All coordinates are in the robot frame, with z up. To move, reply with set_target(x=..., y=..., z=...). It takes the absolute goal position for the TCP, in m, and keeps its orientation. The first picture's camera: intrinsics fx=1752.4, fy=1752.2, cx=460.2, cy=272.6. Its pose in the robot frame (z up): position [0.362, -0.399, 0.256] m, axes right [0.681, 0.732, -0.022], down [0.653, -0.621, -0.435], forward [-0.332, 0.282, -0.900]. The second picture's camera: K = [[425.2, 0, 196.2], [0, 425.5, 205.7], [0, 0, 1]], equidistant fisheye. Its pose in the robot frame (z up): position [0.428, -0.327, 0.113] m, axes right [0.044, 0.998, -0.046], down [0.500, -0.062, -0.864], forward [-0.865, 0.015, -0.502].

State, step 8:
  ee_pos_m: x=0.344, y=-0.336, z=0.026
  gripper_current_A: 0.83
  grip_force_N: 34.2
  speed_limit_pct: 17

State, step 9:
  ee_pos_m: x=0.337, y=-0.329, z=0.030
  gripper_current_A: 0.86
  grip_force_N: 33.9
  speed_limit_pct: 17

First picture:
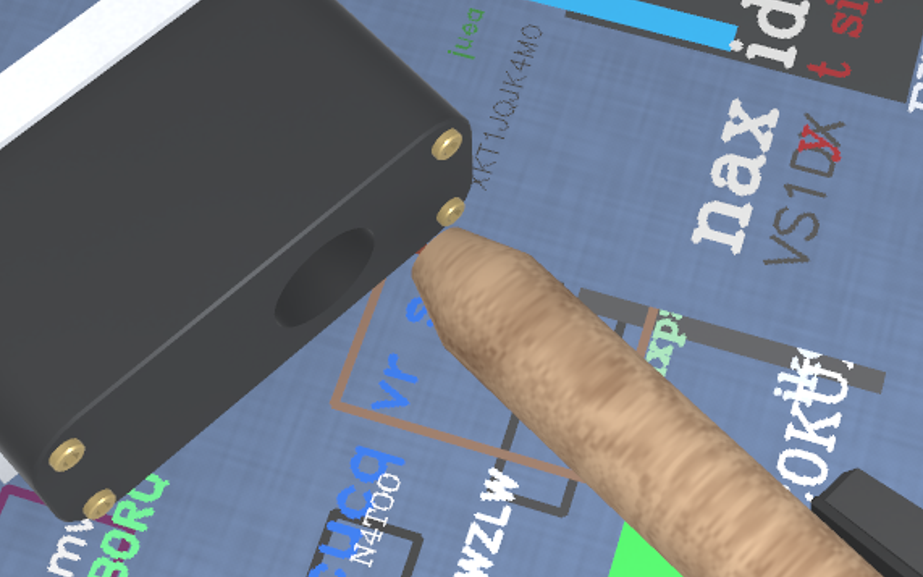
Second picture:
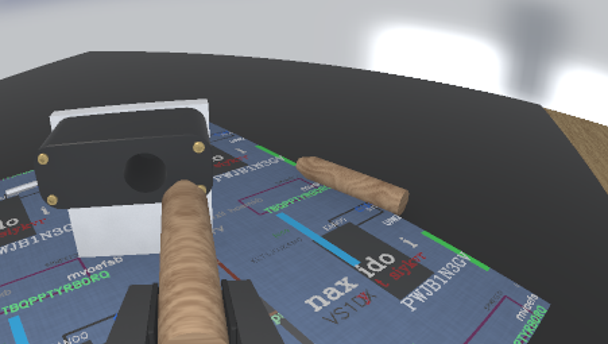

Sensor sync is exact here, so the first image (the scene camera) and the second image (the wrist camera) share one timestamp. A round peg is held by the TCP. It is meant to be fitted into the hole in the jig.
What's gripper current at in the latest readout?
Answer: 0.86 A

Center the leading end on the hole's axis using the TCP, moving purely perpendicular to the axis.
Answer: set_target(x=0.337, y=-0.345, z=0.037)

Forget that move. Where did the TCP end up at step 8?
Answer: x=0.344, y=-0.336, z=0.026
